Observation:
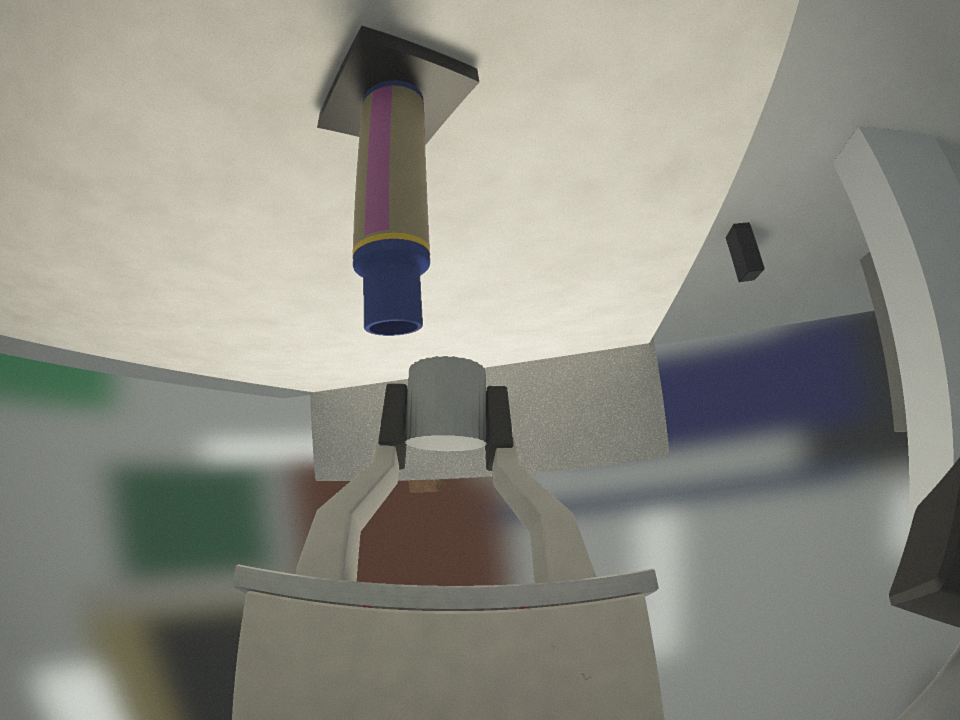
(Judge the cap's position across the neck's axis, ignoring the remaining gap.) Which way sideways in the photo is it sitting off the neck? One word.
right
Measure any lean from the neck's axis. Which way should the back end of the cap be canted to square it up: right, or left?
It should be canted right.
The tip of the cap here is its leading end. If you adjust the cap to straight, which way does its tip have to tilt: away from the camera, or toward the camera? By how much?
Toward the camera, 12 degrees
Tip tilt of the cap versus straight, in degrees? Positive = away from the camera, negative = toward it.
+12°
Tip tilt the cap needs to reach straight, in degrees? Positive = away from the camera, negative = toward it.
-12°
